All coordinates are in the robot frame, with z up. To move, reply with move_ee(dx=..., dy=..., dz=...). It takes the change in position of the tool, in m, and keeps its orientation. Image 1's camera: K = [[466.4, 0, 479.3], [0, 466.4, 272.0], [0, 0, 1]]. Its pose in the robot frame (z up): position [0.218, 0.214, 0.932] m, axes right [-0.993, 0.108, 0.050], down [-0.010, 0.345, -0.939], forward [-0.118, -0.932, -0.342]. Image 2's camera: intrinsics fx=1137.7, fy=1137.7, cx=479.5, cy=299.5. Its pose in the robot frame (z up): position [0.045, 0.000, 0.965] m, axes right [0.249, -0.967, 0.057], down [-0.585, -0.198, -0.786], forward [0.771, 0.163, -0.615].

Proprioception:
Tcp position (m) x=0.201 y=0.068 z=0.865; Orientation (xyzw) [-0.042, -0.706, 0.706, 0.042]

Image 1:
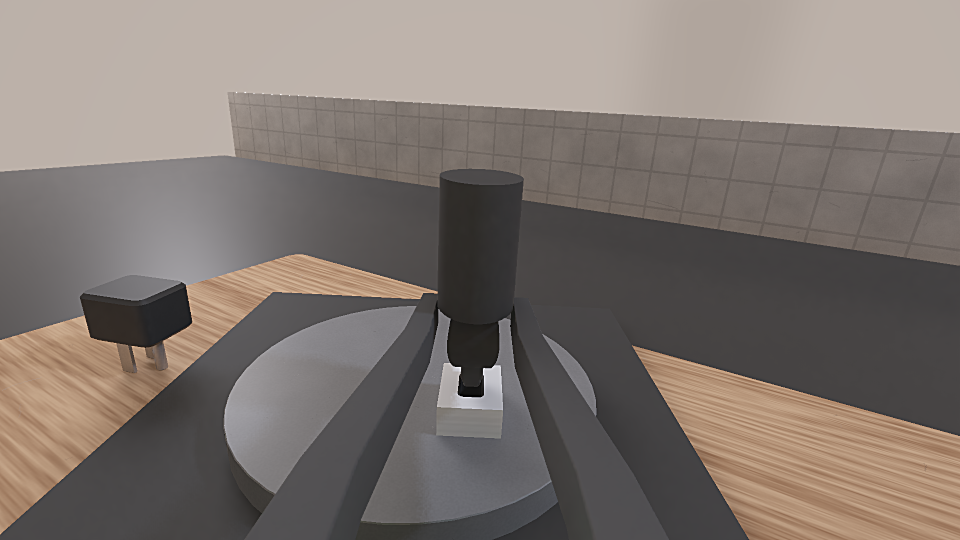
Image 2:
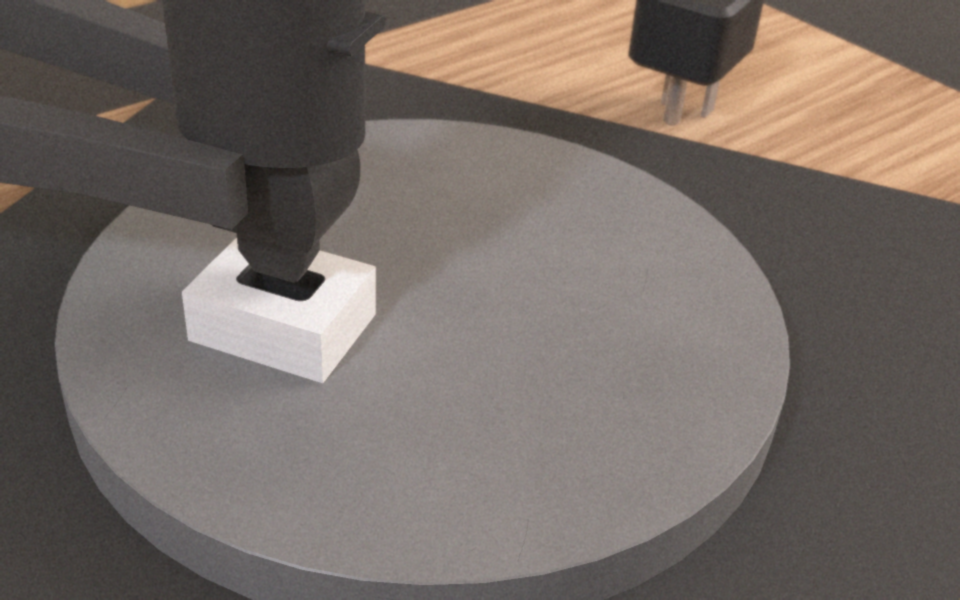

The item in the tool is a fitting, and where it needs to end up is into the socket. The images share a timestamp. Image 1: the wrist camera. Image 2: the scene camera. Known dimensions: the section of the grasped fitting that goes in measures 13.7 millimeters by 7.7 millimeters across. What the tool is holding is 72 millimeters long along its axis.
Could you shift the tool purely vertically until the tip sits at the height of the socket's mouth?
move_ee(dx=0.000, dy=0.000, dz=-0.002)
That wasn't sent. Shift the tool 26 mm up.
move_ee(dx=0.000, dy=0.000, dz=0.026)
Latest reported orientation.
[-0.042, -0.706, 0.706, 0.042]
